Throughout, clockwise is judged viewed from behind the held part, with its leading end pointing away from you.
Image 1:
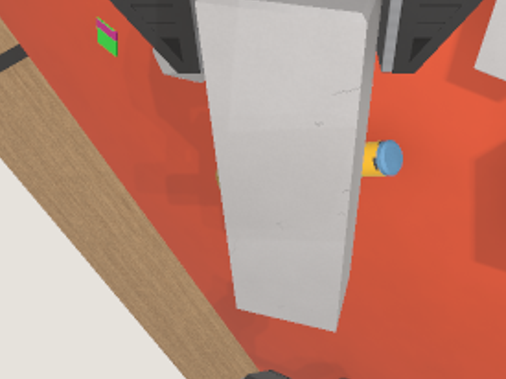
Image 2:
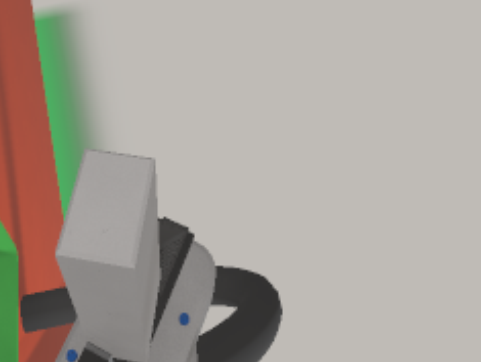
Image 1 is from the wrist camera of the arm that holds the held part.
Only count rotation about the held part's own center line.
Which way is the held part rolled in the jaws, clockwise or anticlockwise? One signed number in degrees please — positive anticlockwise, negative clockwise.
-15
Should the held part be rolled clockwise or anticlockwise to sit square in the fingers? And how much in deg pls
anticlockwise, 15°
